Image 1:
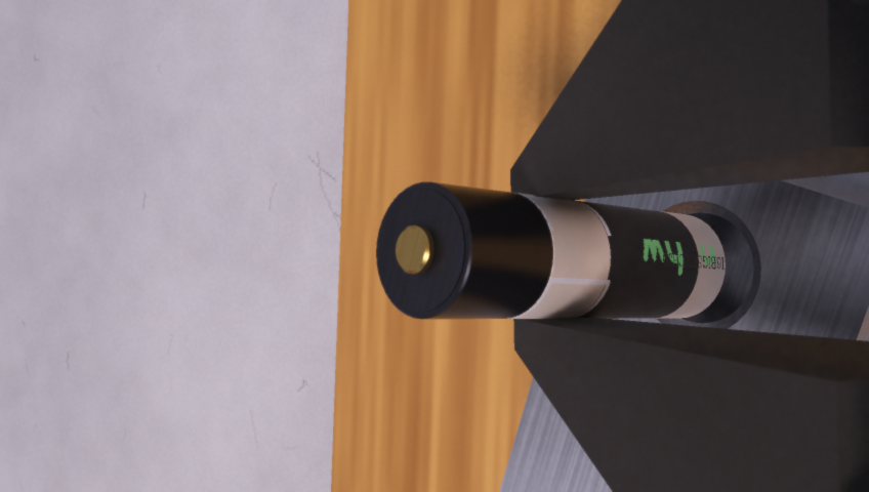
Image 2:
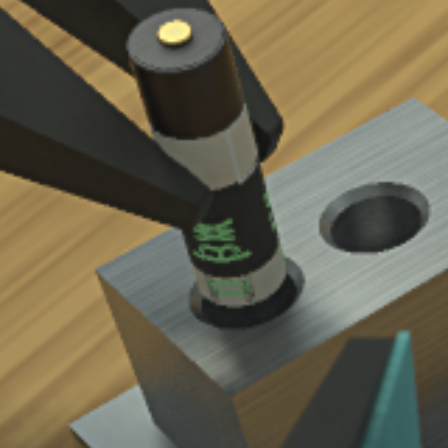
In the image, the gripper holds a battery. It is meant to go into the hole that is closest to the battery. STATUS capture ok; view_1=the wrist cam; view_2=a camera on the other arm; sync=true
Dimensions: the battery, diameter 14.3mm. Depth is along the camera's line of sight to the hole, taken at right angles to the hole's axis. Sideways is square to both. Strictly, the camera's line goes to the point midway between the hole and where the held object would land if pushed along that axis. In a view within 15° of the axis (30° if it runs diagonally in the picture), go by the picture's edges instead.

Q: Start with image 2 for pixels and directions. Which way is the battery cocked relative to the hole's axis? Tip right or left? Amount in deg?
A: 1° left

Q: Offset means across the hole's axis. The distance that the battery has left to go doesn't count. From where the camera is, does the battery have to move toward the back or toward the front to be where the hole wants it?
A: back

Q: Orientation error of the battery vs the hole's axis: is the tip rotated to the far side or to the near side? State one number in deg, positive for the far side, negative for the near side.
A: 7

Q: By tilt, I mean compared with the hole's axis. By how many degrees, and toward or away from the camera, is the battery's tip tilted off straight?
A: 7 degrees, away from the camera.

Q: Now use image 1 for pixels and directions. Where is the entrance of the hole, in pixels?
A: [695, 268]

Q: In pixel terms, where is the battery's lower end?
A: [679, 266]

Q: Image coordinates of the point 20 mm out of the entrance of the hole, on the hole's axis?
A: [626, 272]

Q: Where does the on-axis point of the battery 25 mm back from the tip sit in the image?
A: [568, 259]

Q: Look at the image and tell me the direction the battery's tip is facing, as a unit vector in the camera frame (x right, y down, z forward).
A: [0.71, 0.05, 0.70]

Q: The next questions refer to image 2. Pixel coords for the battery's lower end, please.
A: [242, 275]

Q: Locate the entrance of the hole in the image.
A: [246, 290]

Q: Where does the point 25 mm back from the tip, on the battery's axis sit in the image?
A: [211, 164]

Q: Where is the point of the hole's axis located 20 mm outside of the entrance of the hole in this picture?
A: [216, 195]

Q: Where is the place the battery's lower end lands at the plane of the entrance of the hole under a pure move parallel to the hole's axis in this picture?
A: [247, 292]

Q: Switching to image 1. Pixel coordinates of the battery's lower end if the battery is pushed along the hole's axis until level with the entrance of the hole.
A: [691, 265]
